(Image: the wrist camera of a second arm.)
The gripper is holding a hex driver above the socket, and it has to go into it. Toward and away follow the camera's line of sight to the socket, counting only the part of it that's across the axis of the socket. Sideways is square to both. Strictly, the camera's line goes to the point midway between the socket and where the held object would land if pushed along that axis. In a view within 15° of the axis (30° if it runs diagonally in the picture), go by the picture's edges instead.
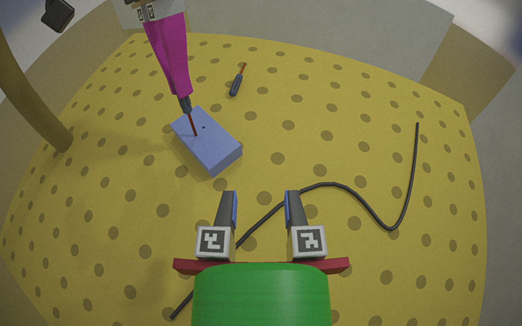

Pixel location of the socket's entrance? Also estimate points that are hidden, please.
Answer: (203, 127)
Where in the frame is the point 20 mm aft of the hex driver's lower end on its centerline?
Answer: (191, 121)
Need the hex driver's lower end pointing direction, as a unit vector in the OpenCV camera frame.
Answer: [0.09, 0.69, 0.72]
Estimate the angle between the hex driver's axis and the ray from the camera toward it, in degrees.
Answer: 54.9
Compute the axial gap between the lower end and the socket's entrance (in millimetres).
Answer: 1
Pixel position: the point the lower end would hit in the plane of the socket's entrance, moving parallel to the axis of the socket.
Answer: (196, 135)
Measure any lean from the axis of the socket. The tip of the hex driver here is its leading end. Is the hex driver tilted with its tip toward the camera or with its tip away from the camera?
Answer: It's tilted 16.2° with its tip toward the camera.
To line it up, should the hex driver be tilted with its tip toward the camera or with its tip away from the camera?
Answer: Tilt it 16.2° with its tip away from the camera.
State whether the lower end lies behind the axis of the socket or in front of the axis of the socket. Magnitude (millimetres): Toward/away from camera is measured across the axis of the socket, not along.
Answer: 8 mm in front
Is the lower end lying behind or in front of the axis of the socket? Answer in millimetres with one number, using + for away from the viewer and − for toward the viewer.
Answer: -8
